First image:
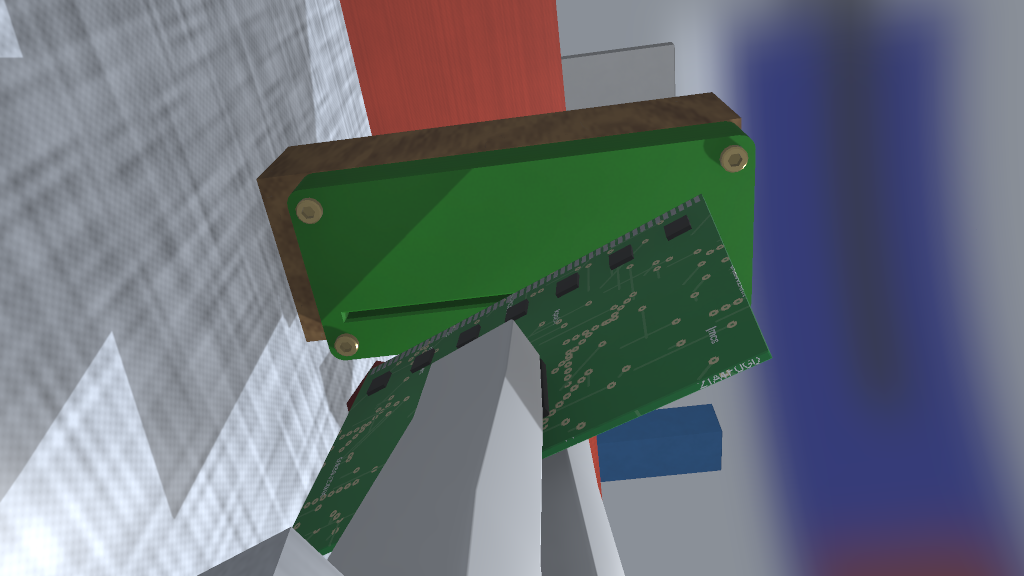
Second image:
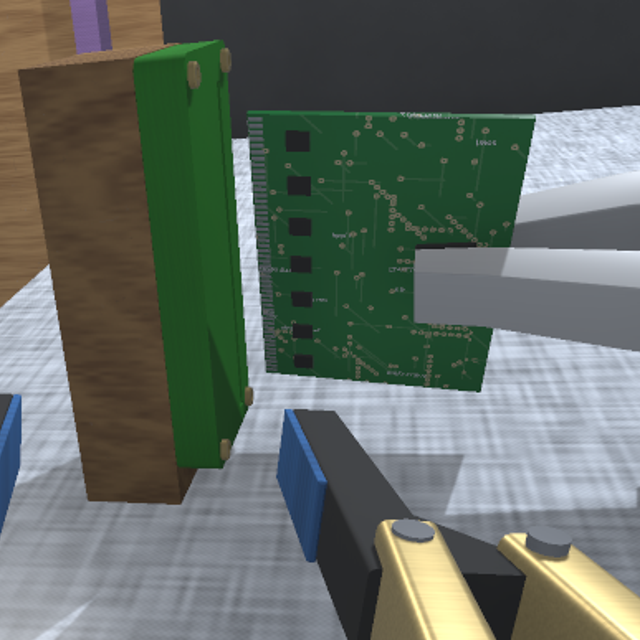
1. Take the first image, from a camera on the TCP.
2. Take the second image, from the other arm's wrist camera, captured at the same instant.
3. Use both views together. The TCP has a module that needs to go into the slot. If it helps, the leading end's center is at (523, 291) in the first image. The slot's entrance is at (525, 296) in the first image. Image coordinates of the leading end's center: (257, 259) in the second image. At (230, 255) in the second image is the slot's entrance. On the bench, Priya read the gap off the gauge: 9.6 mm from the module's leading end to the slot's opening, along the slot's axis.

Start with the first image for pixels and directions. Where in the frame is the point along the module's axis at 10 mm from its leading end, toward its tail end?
(519, 309)
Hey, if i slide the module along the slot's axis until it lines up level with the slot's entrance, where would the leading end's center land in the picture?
(522, 274)
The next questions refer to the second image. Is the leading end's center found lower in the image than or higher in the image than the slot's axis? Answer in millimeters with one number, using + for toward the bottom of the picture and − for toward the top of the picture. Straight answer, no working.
1.5
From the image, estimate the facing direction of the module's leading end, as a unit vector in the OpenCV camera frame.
[-0.96, -0.11, 0.27]
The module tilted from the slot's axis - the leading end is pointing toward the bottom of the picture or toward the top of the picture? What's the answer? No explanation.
Up
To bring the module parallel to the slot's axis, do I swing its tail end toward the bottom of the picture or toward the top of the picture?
Up
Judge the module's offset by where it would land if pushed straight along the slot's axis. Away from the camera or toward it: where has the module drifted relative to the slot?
Toward it
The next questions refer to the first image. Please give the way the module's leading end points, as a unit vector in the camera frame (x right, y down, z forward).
[0.09, -0.45, 0.89]
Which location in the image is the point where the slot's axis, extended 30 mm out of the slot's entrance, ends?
(526, 357)
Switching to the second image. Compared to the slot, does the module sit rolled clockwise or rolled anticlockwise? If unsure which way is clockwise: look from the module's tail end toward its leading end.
Anticlockwise
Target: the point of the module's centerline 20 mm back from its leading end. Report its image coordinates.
(325, 263)
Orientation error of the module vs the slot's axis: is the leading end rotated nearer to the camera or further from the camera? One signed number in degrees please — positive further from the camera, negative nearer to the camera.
0
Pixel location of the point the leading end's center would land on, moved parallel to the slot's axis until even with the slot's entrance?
(226, 260)
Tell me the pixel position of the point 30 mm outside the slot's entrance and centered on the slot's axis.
(329, 251)
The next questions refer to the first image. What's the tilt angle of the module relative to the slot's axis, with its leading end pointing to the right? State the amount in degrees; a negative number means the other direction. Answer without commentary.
5
